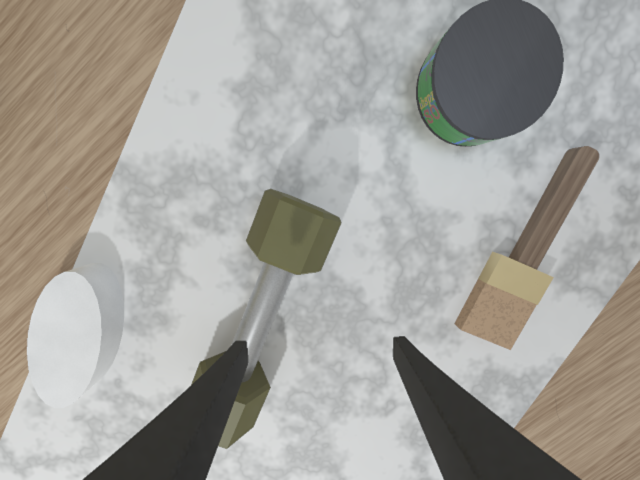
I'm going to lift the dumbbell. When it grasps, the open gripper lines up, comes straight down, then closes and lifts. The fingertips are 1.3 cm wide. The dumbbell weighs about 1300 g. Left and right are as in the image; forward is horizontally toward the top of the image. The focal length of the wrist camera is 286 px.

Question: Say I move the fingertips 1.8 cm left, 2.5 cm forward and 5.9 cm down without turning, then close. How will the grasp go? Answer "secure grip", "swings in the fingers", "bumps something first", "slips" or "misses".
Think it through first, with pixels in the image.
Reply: Open fingertips: (241, 272) and (347, 269)
Their height above the table: 4.1 cm
Way in: clear.
The fingers overlap it by 1.2 cm from their tips.
They meet a corner or a slope.
That's too steep for friction to hold.
Answer: slips
